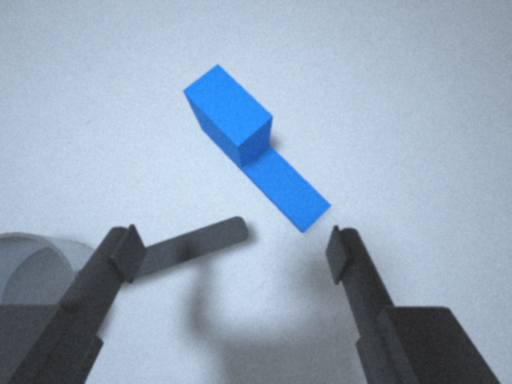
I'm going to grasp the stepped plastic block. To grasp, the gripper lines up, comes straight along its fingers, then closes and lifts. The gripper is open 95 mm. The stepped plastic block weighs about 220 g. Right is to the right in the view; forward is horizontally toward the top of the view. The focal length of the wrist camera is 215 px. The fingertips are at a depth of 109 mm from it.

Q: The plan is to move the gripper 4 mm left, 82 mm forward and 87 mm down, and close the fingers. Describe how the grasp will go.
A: It slips out as the fingers close.

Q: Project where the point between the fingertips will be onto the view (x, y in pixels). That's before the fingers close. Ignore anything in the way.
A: (240, 153)
